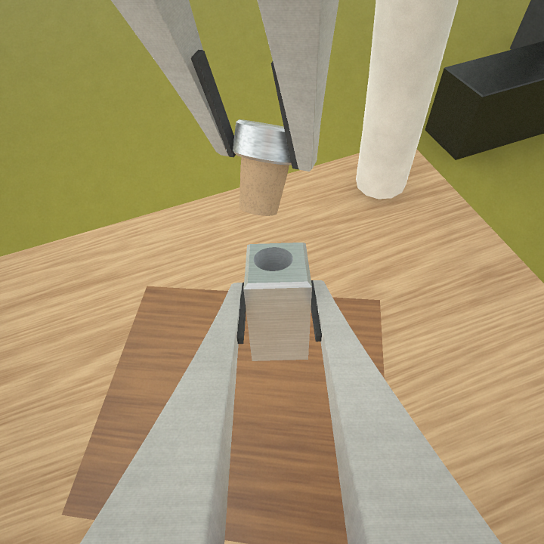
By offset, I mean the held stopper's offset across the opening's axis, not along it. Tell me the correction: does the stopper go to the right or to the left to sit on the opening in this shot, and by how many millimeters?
To the right, 5 millimeters

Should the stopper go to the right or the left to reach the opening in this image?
The right

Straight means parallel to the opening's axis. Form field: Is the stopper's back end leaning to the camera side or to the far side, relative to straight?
The back end leans 15° to the far side.

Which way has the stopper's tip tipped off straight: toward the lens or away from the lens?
Toward the lens, by 15°.

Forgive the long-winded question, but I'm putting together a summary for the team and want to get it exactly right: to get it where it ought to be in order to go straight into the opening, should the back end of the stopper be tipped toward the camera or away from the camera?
Toward

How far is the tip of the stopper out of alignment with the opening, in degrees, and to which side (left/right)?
12 degrees, left

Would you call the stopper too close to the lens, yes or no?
Yes
